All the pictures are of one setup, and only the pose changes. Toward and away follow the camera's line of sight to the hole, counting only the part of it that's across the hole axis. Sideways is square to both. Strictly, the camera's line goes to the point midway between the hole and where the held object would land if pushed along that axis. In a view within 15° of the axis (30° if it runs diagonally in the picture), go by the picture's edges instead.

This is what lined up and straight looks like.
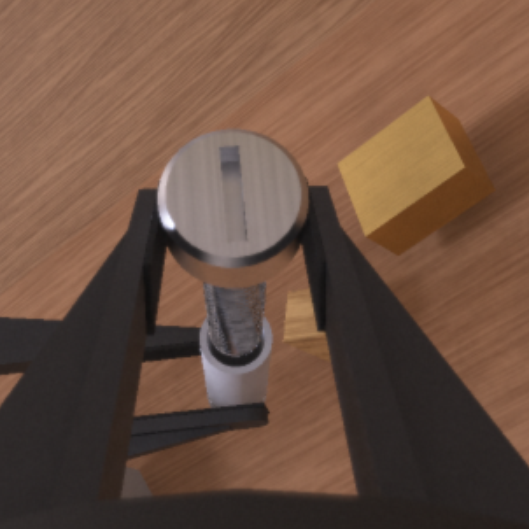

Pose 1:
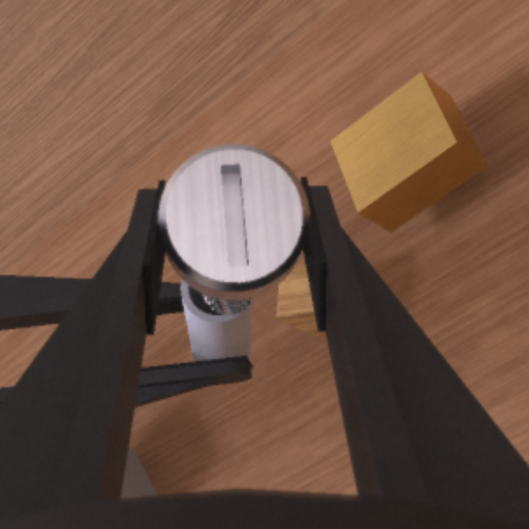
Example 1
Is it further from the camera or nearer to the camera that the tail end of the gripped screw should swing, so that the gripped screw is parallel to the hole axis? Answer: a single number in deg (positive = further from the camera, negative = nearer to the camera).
9

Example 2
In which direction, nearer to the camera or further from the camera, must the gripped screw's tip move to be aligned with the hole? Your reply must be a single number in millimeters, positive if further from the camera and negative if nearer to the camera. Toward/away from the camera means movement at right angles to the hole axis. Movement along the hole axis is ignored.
1

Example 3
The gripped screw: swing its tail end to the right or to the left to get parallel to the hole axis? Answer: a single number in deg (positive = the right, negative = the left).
-1

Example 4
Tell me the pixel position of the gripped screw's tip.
x=228, y=289

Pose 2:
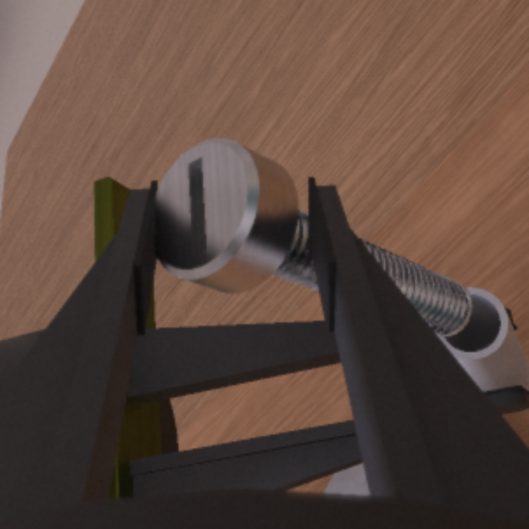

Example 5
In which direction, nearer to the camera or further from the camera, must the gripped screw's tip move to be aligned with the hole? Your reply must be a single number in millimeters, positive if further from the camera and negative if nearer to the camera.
1

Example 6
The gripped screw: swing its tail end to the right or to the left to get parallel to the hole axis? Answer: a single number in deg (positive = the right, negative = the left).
19

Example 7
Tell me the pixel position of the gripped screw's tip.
x=447, y=309
